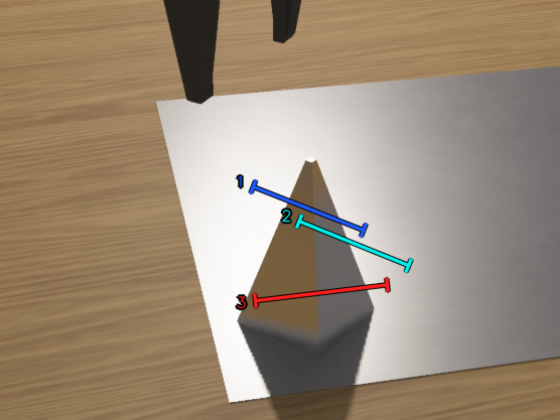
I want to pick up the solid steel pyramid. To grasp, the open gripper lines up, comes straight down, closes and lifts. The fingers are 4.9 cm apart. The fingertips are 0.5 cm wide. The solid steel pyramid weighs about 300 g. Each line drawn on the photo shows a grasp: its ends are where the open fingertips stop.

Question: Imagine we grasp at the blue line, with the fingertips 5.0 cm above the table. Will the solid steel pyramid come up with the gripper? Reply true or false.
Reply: true
